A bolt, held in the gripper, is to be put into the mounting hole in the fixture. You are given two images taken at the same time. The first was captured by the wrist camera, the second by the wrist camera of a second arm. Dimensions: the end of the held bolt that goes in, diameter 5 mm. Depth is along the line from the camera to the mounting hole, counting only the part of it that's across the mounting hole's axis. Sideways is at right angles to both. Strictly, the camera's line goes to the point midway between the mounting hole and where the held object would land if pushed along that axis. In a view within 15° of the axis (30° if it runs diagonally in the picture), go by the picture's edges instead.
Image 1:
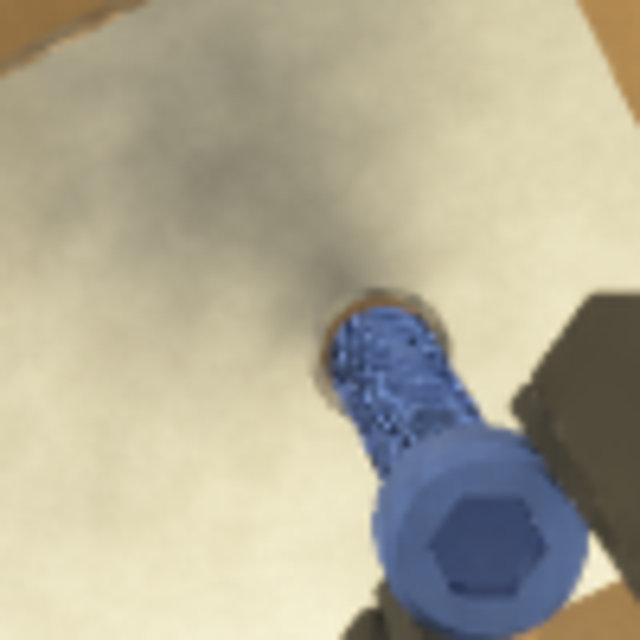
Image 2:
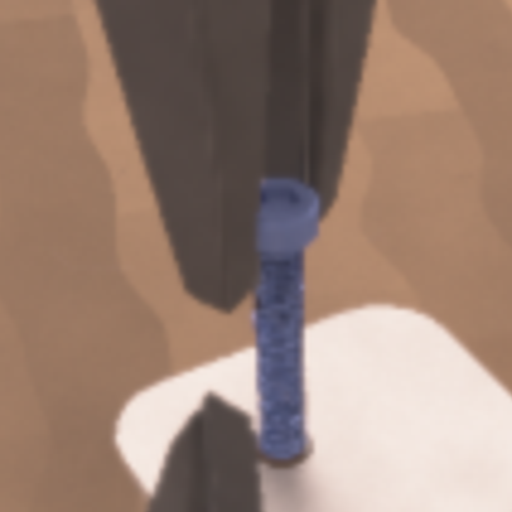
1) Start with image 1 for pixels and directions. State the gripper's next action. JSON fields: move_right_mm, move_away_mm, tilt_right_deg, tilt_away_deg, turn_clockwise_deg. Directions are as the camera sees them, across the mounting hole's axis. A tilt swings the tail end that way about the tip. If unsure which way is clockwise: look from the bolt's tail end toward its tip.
{"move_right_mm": 0.0, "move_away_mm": 0.0, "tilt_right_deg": 0, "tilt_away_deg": 0, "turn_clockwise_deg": 0}
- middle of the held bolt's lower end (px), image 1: (381, 358)
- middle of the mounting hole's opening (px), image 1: (380, 356)
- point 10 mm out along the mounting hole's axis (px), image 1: (410, 410)
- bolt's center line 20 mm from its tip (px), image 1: (446, 473)
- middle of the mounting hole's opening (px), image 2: (282, 445)
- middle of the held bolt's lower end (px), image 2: (282, 442)
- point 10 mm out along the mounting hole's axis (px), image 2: (280, 371)
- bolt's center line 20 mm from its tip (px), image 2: (278, 288)
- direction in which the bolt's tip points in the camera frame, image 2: [0.05, 0.84, 0.54]
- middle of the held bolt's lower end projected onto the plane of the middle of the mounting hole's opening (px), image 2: (282, 445)
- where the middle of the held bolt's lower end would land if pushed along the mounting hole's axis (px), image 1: (380, 356)

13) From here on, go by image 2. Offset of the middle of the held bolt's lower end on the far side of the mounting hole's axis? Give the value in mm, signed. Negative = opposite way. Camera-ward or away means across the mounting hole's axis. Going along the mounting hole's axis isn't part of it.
0

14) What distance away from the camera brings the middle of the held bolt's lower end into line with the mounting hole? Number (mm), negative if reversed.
0
